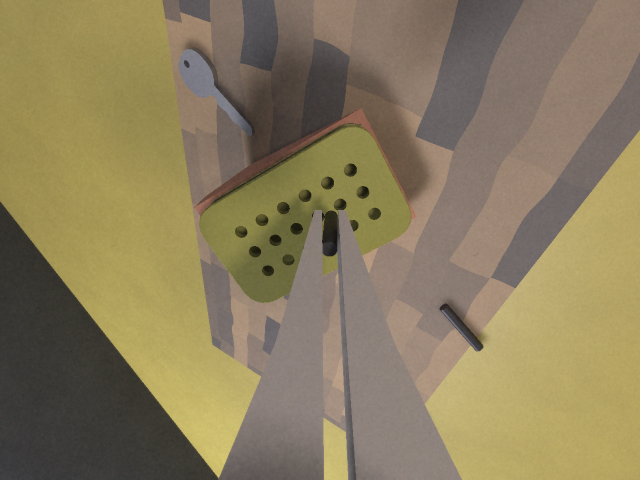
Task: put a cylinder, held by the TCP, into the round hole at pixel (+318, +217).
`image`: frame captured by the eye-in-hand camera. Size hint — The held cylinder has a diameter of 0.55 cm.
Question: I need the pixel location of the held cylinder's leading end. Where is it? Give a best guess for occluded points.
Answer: [331, 216]

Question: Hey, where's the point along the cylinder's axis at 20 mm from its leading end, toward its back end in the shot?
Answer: [330, 234]

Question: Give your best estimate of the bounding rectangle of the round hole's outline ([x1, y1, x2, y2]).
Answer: [311, 210, 324, 223]

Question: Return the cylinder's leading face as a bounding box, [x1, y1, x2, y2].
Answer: [324, 210, 337, 222]

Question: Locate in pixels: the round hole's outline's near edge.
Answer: [317, 210]

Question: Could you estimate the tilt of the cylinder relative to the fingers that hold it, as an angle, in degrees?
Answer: 17

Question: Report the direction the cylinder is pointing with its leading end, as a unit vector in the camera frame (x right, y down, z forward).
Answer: [0.05, -0.39, 0.92]

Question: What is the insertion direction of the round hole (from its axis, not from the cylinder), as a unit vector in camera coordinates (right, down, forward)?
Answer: [0.00, -0.37, 0.93]

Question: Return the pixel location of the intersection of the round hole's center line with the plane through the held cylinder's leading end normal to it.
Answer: [317, 229]

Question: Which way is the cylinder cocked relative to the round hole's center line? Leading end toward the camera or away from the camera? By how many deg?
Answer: 1° toward

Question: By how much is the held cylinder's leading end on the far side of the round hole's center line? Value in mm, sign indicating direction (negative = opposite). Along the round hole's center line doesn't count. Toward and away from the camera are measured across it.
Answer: -5.6

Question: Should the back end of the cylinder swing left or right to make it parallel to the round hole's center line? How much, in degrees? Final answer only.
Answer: 3° right
